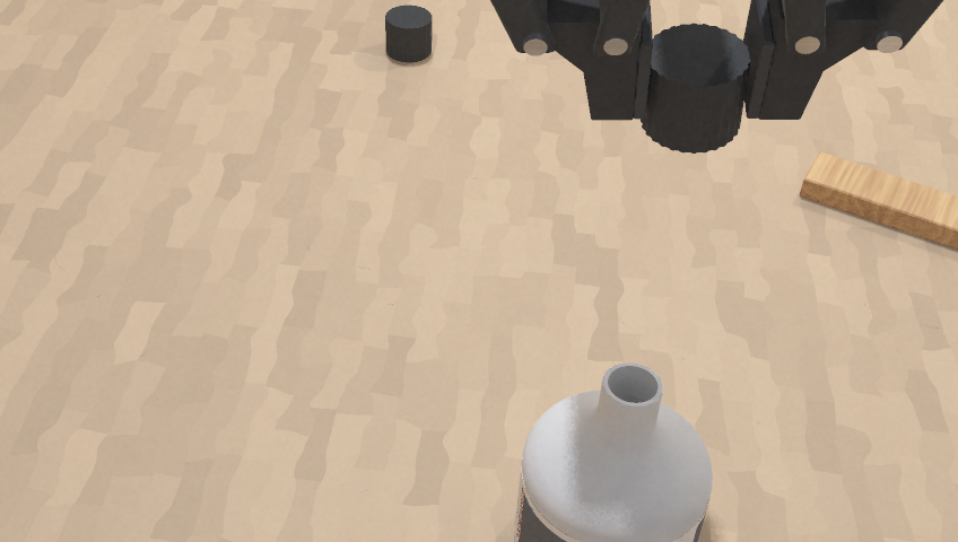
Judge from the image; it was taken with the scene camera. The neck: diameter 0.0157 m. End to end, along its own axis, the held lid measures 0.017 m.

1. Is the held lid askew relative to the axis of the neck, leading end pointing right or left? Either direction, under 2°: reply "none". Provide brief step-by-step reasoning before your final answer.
Leading end at (690, 120)
10 mm back along its center line: (694, 83)
If it were straight, that would be at (697, 80)
The difference has a component of 2.9 px left
At about 4.89 px/mm, that's 2.9 / 4.89 = 0.6 mm
Its rear end leans asin(0.6 / 10) = 3° that way, so its leading end points right
Answer: Right
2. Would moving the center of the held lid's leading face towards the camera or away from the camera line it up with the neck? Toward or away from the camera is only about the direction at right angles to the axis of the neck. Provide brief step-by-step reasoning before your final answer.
Leading end at (690, 120), neck at (632, 384)
Gap along the axis ≈ 79.7 mm
Pushed straight on, it lands at (639, 377)
Its miss has a component of 8.2 px away from the camera
Scale that way ≈ 2.81 px/mm
Offset = 8.2 / 2.81 = 2.9 mm
Answer: Towards
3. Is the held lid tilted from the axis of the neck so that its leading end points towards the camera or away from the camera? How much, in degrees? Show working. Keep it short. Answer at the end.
If it were straight, the held lid would be seen about 56° from end-on
It's seen about 50° from end-on
Its rear end leans 56 - 50 = 6° towards the camera, so its leading end points away from the camera
Answer: Away, 6°
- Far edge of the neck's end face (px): (637, 362)
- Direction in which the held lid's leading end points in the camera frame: [0.04, 0.68, 0.73]
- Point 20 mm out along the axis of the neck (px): (643, 328)
